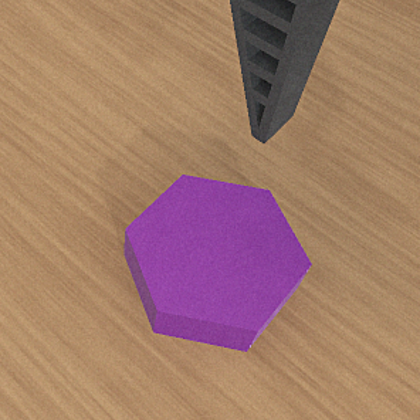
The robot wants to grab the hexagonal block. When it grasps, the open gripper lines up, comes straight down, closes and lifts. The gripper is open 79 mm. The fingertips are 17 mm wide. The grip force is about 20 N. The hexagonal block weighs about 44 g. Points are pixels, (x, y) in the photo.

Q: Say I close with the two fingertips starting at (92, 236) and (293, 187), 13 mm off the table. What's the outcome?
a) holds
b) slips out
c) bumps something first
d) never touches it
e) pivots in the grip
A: a
